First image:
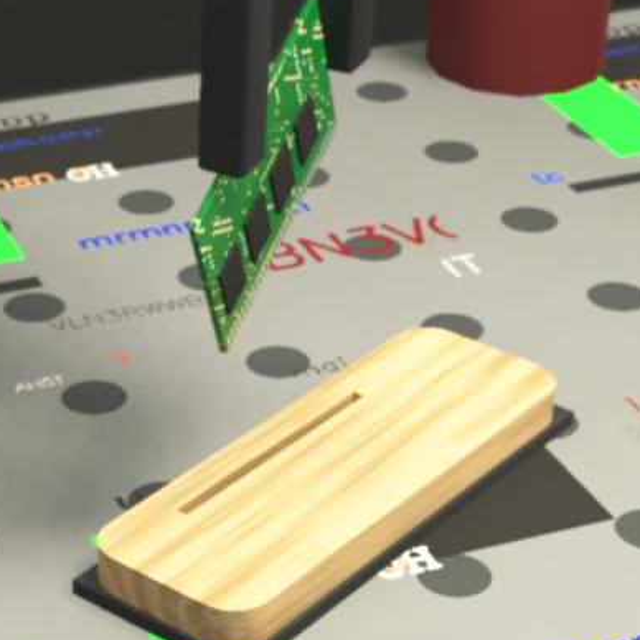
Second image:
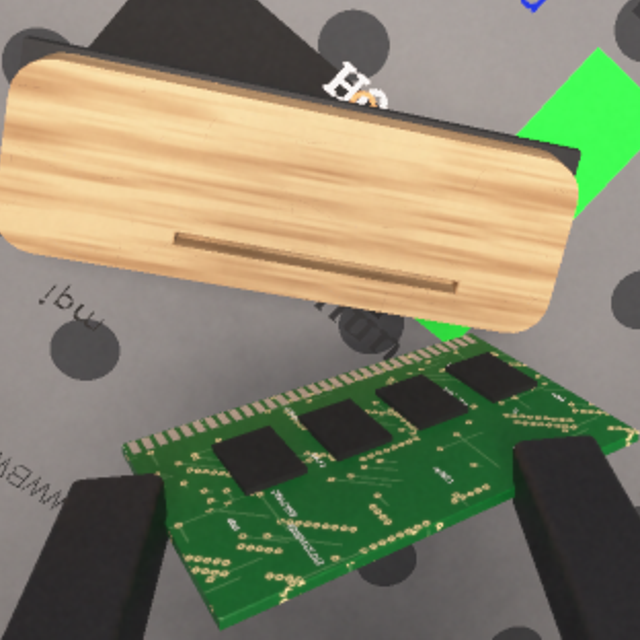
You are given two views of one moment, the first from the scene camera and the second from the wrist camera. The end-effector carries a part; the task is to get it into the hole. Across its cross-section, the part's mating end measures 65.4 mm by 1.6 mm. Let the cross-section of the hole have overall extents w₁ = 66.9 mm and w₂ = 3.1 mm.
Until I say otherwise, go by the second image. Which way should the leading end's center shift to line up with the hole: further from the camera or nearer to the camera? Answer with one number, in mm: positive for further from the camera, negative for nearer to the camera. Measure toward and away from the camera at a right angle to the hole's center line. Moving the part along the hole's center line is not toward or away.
0.1
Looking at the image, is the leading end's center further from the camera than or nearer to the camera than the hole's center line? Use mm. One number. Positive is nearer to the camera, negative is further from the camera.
0.1
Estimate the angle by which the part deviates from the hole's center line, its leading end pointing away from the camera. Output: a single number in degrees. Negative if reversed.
3.9
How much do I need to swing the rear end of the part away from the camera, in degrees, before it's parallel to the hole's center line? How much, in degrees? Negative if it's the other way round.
3.9
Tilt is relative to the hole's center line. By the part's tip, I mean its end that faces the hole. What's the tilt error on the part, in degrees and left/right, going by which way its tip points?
26.2° left
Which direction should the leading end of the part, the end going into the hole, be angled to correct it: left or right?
right
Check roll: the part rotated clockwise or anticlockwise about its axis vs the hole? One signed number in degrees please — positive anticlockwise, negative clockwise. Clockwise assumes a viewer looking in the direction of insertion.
14.4
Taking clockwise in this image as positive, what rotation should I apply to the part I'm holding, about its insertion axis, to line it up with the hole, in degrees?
+14.4°
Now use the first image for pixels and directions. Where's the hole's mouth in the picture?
[273, 449]
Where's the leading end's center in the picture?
[280, 236]
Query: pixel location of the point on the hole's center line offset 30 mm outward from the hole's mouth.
[276, 337]
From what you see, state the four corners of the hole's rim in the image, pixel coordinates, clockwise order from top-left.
[175, 508], [353, 390], [363, 394], [186, 513]
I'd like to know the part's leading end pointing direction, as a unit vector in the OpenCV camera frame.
[0.16, 0.58, 0.80]
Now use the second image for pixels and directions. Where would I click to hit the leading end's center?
[316, 386]
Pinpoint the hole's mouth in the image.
[319, 264]
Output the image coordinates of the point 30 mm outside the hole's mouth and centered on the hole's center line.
[319, 321]
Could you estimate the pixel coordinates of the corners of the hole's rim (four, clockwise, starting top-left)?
[175, 232], [458, 282], [455, 294], [172, 245]
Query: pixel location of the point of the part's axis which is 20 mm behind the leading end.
[373, 438]
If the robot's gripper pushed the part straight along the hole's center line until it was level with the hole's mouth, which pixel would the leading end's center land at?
[317, 263]
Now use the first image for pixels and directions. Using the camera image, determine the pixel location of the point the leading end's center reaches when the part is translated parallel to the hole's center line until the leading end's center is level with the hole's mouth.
[275, 448]
